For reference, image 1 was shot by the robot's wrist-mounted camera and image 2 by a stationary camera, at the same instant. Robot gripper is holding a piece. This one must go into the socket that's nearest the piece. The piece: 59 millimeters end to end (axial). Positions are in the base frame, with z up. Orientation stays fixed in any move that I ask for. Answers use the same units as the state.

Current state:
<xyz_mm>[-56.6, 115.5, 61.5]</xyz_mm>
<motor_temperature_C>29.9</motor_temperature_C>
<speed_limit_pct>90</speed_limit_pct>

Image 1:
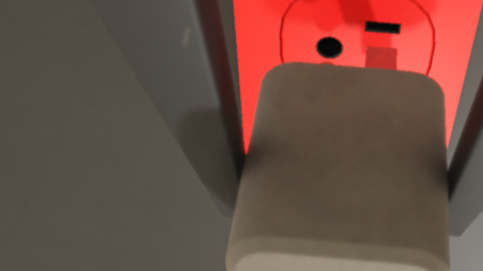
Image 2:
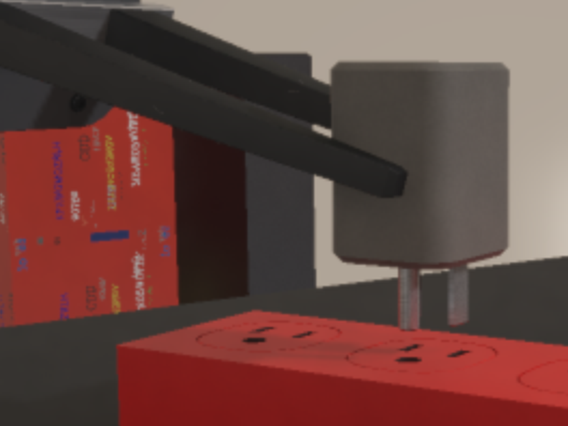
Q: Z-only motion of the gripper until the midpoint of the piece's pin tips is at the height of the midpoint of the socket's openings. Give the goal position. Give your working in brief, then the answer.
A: Now at [-56.6, 115.5, 61.5]
Move by [0.0, 0.0, -6.8]
x: -56.6 + 0.0 = -56.6
y: 115.5 + 0.0 = 115.5
z: 61.5 - 6.8 = 54.7
Answer: [-56.6, 115.5, 54.7]
